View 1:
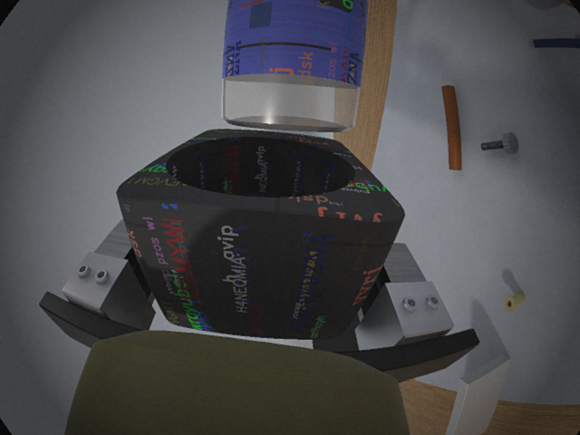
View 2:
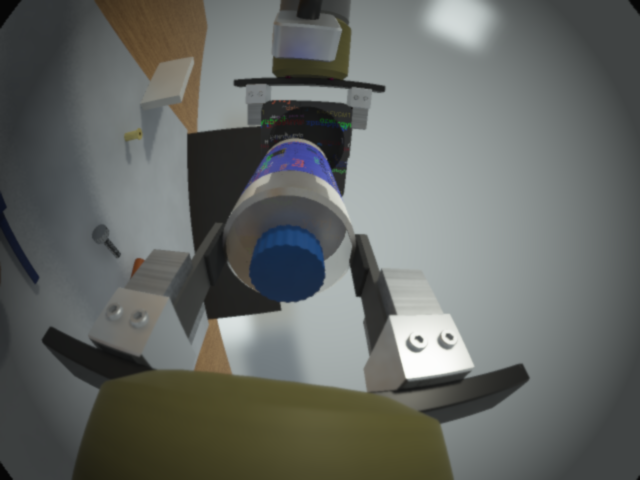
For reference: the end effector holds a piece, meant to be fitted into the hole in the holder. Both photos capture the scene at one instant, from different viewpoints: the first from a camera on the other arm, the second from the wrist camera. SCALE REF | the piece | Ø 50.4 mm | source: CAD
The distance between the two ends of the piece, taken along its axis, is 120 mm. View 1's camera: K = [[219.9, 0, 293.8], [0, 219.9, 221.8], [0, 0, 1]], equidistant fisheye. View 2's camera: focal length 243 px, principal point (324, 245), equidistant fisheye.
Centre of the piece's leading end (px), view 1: (288, 121)
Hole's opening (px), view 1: (261, 155)
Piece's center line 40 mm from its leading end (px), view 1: (296, 23)
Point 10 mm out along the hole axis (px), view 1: (264, 124)
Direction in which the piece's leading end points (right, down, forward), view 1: [-0.08, 0.84, 0.54]
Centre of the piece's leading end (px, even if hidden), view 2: (295, 170)
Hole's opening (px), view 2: (306, 143)
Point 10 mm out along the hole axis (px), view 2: (306, 146)
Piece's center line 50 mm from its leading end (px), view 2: (292, 194)
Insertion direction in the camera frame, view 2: [-0.04, -0.55, 0.83]
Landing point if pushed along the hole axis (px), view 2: (296, 167)
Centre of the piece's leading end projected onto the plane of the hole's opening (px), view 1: (285, 144)

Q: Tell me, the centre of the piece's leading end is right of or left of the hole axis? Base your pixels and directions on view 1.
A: Right

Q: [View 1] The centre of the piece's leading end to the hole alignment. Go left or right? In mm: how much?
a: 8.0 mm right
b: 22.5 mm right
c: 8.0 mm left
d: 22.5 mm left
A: c

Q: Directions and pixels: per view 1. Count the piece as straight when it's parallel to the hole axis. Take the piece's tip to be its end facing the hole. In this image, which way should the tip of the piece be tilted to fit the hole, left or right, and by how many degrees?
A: Left, 3 degrees

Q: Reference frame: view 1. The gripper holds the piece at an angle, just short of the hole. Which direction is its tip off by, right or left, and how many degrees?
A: Right, 3 degrees

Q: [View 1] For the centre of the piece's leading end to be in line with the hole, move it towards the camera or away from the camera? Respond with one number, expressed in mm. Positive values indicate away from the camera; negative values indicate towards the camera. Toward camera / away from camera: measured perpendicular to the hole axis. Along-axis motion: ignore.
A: -19.3

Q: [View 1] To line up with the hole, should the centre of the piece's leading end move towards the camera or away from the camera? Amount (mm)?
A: Towards, 19.3 mm
